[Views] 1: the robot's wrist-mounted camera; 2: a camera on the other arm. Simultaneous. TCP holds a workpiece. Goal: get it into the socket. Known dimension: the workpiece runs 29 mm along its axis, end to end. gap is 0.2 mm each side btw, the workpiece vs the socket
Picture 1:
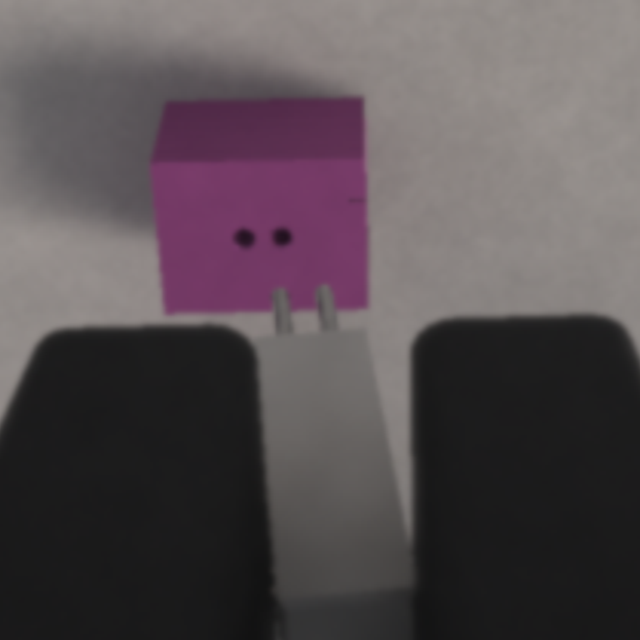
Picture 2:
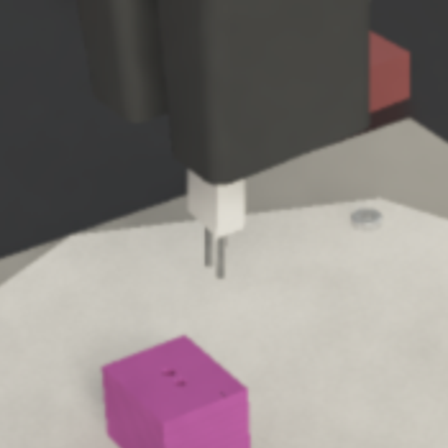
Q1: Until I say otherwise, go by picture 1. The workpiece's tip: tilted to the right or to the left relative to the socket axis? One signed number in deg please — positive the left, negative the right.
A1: 6
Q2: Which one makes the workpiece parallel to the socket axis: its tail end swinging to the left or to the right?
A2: left
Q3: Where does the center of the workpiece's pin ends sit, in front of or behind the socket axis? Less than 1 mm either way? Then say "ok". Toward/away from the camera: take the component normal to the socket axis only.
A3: in front
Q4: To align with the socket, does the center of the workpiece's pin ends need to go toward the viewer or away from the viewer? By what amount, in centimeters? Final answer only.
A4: away, 0.46 cm
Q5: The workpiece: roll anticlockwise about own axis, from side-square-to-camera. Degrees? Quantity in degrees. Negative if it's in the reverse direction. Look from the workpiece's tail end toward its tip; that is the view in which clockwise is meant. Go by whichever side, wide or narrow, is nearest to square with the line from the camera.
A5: -5
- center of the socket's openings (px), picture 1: x=262, y=238
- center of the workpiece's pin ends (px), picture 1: x=301, y=294
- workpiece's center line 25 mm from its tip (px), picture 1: x=341, y=566
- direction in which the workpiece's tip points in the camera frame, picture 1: [-0.14, -0.47, 0.87]
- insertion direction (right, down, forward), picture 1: [-0.04, -0.47, 0.88]
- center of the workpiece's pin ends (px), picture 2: x=214, y=270
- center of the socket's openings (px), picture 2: x=174, y=377
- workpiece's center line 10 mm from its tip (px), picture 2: x=216, y=199
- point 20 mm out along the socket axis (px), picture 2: x=165, y=232
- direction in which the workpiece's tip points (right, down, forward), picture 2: [-0.08, 0.79, 0.60]
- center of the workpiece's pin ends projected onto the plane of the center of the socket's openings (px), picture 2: x=220, y=378
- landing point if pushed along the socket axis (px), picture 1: x=308, y=180
